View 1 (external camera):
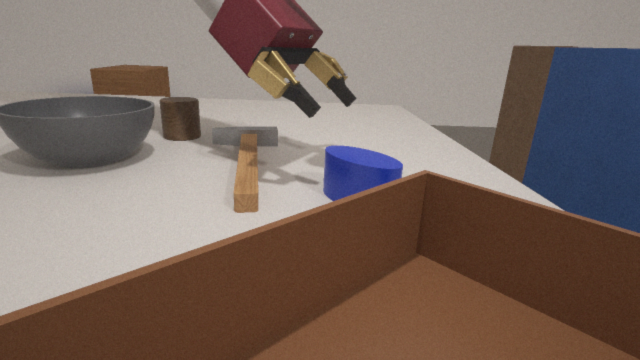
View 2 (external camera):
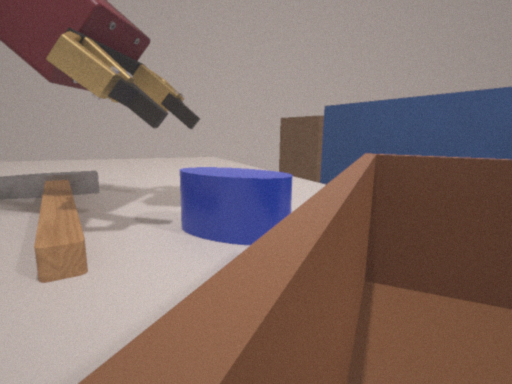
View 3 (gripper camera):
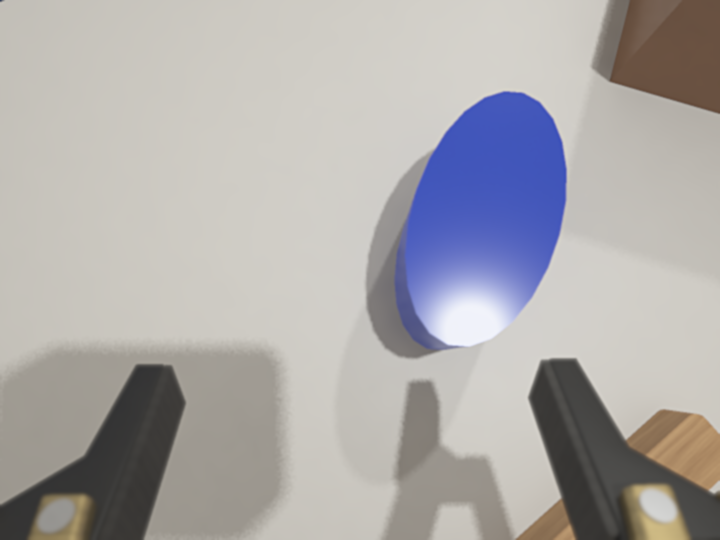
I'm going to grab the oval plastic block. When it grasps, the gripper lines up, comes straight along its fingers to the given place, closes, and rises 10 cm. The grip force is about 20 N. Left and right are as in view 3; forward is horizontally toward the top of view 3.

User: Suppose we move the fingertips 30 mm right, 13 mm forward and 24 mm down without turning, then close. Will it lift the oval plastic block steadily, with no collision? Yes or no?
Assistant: No
